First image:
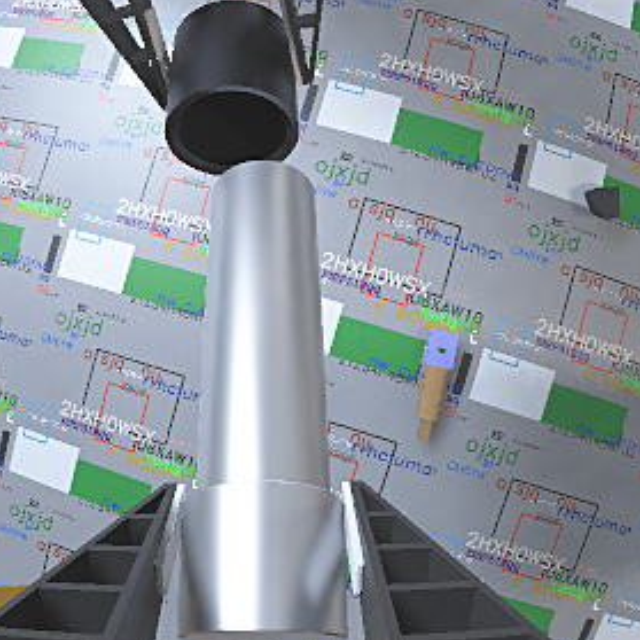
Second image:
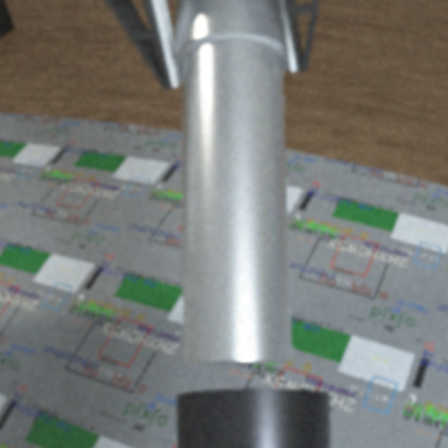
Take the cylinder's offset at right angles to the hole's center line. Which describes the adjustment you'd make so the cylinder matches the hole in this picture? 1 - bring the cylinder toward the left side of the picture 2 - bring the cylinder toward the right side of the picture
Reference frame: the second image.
2
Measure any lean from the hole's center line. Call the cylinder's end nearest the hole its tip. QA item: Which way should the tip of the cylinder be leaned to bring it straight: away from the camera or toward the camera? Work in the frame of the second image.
The tip should be leaned 6° toward the camera.
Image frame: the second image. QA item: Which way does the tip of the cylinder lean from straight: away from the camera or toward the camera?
The tip leans 6° away from the camera.
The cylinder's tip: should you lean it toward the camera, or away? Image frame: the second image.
toward
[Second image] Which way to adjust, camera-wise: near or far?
Near.
